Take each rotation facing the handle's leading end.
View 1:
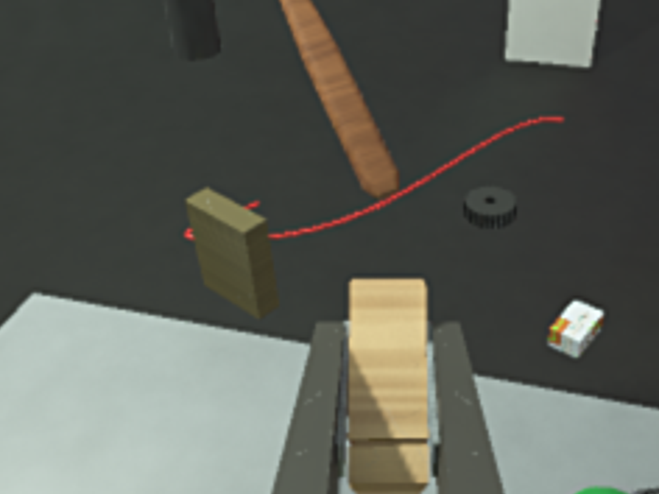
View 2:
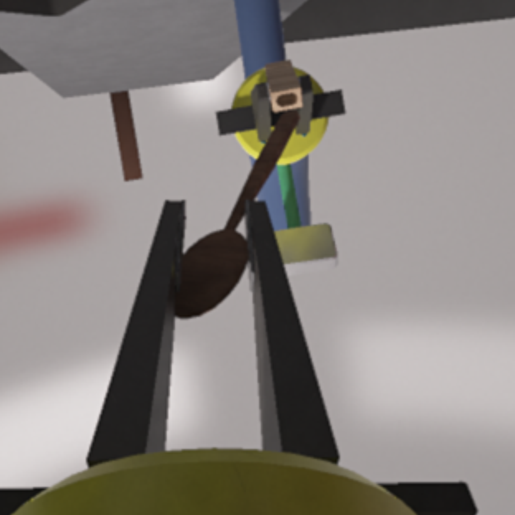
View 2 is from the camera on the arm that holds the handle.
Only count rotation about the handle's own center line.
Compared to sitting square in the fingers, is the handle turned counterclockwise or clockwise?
clockwise
